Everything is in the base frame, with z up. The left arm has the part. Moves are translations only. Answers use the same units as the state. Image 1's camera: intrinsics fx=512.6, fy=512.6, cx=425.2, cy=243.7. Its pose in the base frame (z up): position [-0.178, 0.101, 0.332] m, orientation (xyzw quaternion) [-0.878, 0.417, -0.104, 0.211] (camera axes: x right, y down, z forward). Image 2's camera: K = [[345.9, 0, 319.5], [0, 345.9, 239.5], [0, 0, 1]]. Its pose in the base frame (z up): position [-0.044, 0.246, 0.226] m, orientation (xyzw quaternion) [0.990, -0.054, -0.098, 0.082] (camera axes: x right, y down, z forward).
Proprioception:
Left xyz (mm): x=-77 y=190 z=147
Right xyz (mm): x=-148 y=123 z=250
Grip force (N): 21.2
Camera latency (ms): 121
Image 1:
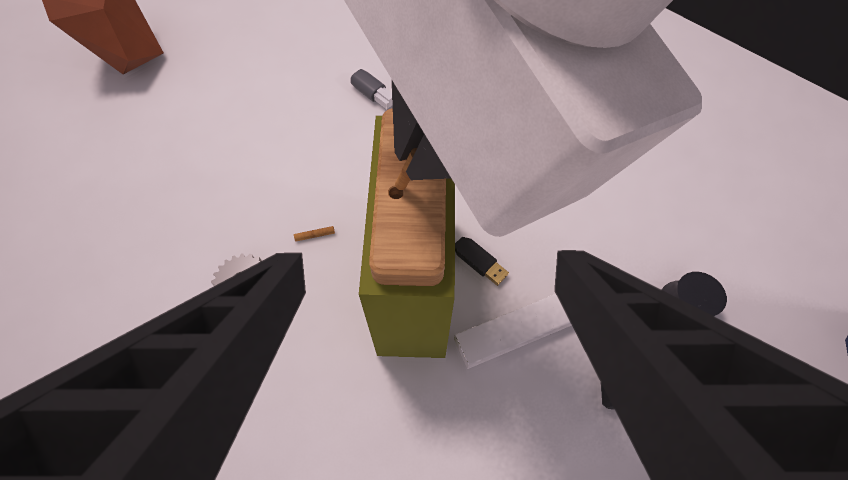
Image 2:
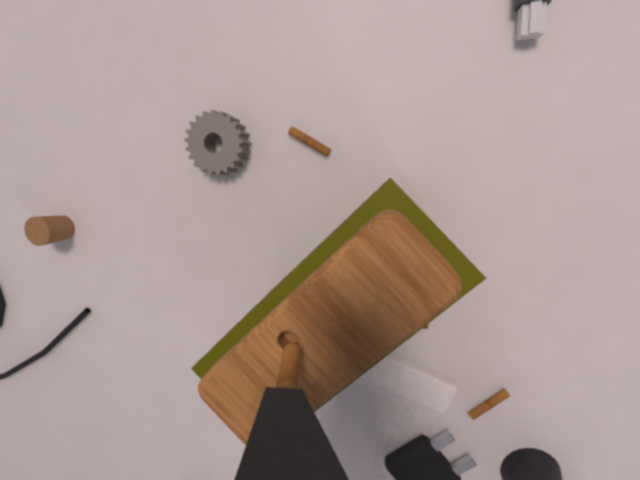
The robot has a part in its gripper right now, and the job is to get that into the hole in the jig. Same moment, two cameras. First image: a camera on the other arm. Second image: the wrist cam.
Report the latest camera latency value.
121 ms
